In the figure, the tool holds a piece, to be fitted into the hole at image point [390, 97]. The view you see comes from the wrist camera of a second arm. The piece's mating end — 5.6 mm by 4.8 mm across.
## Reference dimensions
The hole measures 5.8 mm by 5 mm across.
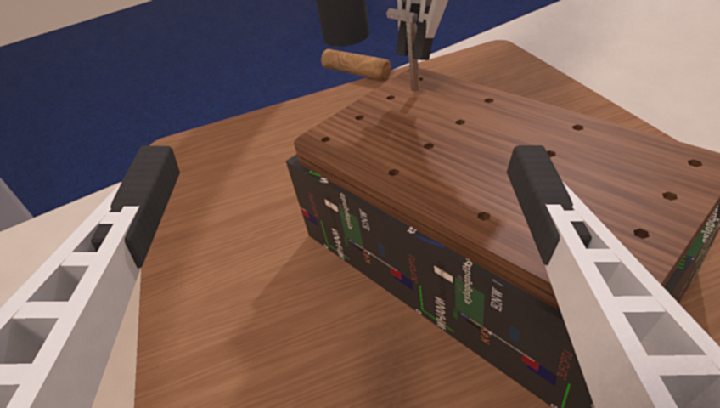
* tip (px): (415, 89)
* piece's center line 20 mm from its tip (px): (413, 57)
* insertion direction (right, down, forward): [0.15, 0.75, 0.65]
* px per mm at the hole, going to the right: 1.7
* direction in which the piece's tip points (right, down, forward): [0.14, 0.74, 0.66]
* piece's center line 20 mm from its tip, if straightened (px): (412, 57)
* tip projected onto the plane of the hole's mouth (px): (415, 95)

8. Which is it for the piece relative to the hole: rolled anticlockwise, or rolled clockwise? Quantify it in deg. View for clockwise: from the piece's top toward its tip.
Unclear from this view: somewhere between 35° clockwise and 15° anticlockwise. I'd look again from closer, or from another side.

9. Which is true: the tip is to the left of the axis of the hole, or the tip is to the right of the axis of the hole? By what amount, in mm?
right, 15 mm

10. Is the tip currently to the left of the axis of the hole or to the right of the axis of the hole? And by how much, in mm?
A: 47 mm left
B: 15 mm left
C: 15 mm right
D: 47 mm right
C

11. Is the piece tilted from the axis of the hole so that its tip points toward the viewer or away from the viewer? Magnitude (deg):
away, 1°
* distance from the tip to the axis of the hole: 15 mm
